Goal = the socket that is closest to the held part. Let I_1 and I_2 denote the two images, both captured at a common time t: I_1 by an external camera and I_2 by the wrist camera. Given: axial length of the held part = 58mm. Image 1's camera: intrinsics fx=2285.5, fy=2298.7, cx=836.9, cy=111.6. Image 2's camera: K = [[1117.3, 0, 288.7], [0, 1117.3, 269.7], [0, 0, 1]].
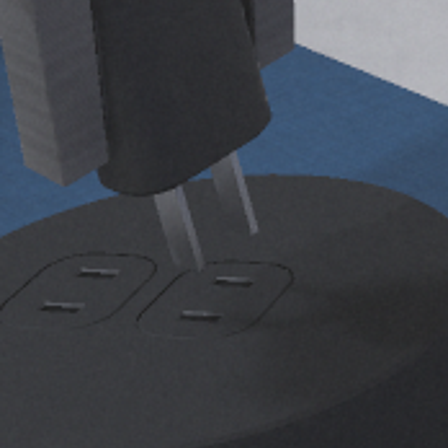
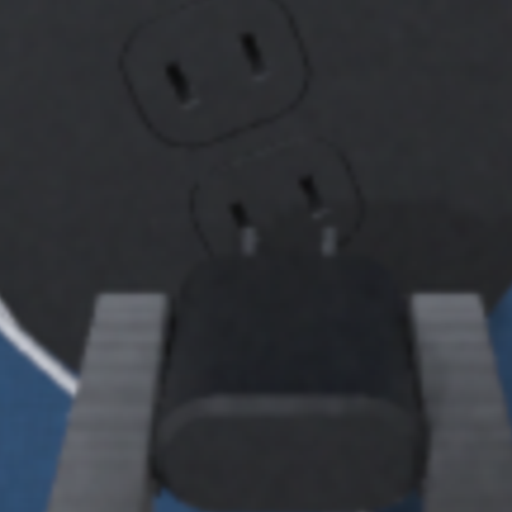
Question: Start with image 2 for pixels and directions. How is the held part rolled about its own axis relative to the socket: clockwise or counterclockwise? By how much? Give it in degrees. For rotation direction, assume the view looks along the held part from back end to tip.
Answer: Clockwise, 21°
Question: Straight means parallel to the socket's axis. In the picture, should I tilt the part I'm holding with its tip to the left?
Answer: Yes
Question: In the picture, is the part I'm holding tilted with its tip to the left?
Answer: No
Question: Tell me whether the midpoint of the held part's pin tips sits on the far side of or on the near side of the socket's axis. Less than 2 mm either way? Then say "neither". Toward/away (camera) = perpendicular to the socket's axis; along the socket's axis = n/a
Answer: neither
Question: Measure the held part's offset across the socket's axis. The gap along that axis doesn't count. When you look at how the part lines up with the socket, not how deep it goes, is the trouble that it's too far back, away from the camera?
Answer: Yes
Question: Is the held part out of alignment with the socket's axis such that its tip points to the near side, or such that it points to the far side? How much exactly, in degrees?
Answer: Far side, 3°
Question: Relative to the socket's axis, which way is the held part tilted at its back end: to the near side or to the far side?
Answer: Near side
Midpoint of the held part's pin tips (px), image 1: [217, 249]
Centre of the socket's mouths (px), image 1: [216, 298]
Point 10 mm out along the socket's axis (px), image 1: [207, 248]
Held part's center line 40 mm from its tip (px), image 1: [156, 42]
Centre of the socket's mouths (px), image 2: [277, 209]
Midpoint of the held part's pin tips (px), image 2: [289, 242]
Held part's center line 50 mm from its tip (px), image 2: [289, 426]
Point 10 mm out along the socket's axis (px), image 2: [282, 237]
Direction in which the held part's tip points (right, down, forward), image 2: [0.00, -0.48, 0.88]
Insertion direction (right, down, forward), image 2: [-0.09, -0.51, 0.86]
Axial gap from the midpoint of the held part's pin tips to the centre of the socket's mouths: 9.5 mm
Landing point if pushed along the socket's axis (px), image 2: [284, 215]
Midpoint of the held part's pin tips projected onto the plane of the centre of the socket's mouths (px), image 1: [225, 297]
